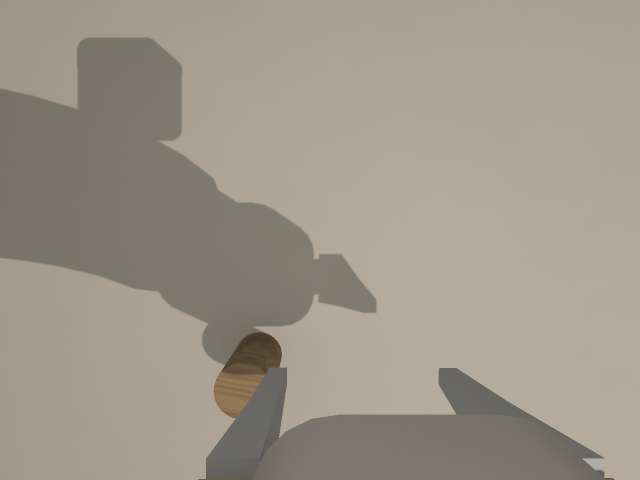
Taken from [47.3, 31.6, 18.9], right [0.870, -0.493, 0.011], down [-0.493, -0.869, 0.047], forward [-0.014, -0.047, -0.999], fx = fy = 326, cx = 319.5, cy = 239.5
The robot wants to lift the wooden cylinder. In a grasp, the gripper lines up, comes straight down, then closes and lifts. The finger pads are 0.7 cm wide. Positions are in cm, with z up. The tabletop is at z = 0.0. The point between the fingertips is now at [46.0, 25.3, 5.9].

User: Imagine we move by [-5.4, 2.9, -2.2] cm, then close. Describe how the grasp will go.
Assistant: It slips out as the fingers close.

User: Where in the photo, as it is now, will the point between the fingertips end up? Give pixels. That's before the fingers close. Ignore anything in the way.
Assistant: [228, 358]

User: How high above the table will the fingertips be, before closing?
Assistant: 3.8 cm

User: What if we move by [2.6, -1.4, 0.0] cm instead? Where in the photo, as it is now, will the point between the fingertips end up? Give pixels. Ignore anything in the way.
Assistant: [435, 374]

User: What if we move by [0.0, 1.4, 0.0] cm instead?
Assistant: [346, 346]
